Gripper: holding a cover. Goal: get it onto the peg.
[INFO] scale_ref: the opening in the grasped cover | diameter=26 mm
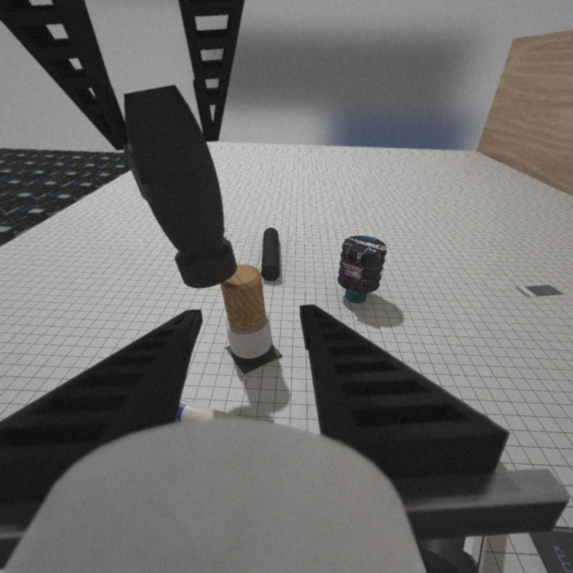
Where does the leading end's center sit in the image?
(210, 272)

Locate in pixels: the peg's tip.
(240, 273)

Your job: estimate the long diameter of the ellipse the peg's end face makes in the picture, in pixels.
35 px

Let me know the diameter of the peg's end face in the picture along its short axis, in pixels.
19 px

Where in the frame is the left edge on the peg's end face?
(222, 277)

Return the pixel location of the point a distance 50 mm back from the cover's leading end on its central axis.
(179, 178)

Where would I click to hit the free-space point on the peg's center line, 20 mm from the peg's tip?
(235, 244)

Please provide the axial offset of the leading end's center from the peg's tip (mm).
12 mm

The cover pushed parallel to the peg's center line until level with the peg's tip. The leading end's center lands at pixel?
(214, 290)

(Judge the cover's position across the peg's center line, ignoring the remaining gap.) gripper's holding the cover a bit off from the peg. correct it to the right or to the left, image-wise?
to the right

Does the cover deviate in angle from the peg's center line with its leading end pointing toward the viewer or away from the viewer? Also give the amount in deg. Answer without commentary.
toward, 4°

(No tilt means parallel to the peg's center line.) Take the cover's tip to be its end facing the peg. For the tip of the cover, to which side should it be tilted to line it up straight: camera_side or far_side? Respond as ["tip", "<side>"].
["tip", "far_side"]

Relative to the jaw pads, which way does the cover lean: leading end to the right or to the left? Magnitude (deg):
right, 5°

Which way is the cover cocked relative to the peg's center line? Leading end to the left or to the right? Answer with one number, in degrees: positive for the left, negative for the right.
-5

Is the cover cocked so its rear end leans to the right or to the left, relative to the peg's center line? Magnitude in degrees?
left, 5°

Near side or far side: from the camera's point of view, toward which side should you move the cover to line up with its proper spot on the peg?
Far side

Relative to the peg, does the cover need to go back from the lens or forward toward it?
Back from the lens, 11 mm.
